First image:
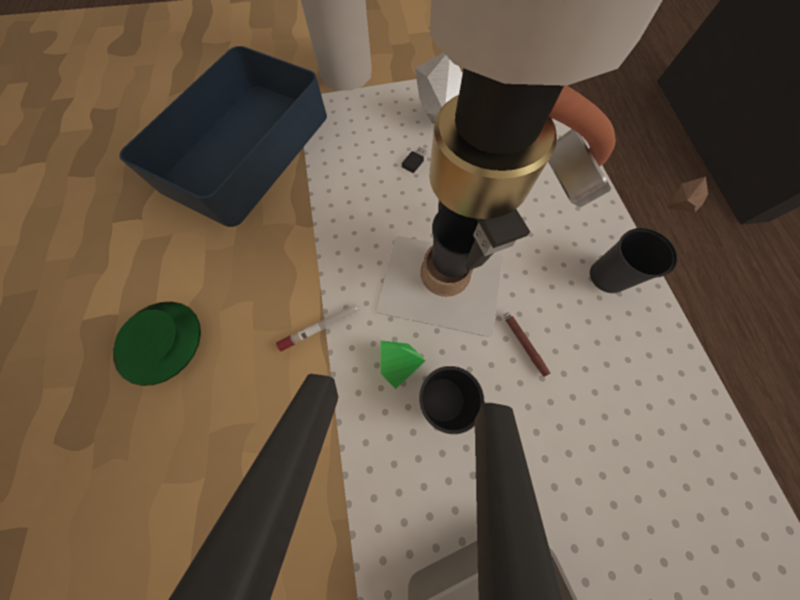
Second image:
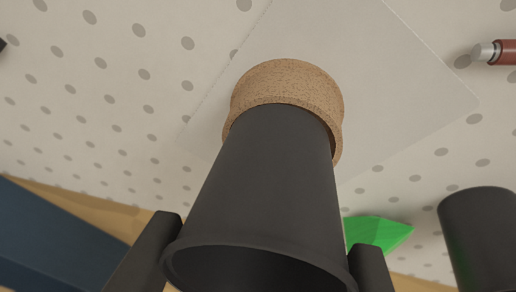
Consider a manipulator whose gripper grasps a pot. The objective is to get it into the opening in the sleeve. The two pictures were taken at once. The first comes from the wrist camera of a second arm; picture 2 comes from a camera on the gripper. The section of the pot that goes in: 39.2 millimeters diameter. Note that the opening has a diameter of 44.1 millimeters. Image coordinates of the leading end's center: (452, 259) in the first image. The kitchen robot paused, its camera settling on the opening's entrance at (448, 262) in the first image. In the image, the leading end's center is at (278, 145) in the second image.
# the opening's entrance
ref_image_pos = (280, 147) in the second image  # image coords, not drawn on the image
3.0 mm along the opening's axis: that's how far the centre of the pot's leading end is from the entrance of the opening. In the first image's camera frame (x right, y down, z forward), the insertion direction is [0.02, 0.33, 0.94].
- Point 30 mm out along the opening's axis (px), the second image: (270, 209)
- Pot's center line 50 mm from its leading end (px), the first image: (461, 230)
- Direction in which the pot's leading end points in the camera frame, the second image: [0.16, -0.68, 0.71]
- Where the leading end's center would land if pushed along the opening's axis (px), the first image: (451, 260)
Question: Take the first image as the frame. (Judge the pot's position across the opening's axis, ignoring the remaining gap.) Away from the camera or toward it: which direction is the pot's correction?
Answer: Toward the camera.
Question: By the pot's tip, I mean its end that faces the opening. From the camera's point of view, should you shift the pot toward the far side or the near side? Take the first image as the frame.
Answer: The near side
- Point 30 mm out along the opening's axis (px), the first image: (453, 247)
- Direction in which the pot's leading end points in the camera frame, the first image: [0.02, 0.33, 0.94]
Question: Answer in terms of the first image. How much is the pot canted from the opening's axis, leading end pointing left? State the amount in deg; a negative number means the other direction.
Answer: 0.0
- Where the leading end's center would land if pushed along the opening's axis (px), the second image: (278, 140)
